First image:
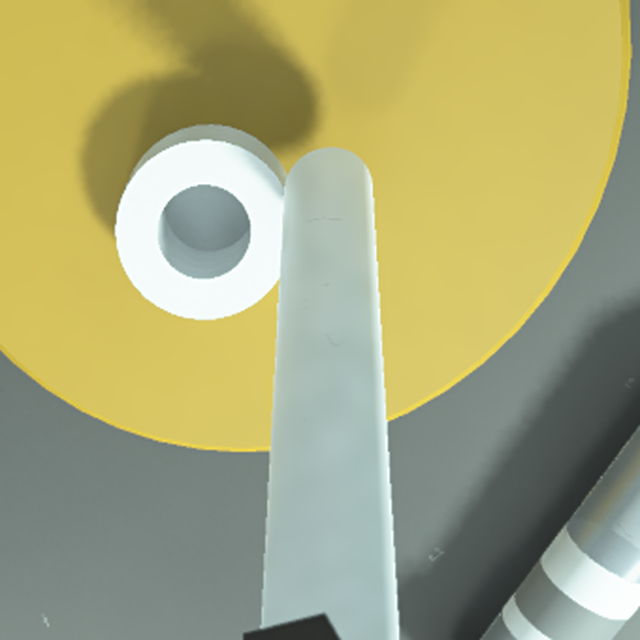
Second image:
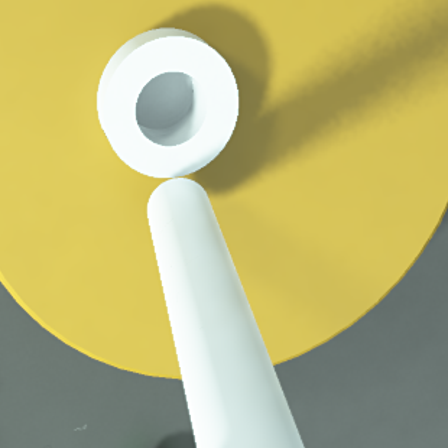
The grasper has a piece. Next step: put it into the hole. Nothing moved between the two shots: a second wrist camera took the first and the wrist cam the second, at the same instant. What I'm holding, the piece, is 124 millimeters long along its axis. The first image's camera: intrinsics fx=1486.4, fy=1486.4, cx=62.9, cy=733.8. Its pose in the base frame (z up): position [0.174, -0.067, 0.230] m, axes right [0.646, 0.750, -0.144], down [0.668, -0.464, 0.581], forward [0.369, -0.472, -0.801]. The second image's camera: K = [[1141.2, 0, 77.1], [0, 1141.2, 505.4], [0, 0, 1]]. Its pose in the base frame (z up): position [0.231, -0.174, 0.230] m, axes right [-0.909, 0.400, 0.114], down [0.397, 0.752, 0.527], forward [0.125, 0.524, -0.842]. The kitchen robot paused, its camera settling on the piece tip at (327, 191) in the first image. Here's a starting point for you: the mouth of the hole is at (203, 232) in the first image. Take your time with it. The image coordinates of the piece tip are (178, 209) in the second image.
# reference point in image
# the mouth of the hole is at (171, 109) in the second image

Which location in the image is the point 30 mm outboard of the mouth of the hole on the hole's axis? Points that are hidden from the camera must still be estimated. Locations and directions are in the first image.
(186, 312)
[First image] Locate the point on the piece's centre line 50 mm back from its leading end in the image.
(328, 381)
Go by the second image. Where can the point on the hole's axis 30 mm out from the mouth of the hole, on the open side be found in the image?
(207, 156)
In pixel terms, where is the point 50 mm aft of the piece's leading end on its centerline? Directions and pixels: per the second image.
(209, 312)
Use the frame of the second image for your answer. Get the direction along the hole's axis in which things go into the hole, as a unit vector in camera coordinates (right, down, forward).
[-0.11, -0.53, 0.84]
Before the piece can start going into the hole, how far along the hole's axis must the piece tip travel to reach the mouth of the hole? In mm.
2 mm
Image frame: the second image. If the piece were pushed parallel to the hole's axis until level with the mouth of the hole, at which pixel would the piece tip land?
(176, 206)
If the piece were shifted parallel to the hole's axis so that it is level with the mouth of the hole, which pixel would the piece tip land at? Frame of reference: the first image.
(328, 186)
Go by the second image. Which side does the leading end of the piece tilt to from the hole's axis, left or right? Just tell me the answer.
right
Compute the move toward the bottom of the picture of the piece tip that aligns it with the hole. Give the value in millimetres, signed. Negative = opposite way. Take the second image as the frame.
-17
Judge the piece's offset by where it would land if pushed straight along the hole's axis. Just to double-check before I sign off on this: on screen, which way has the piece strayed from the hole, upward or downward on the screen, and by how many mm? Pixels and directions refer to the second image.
Downward, 17 mm
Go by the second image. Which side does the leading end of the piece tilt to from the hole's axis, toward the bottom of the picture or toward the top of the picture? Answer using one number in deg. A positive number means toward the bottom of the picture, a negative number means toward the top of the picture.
1
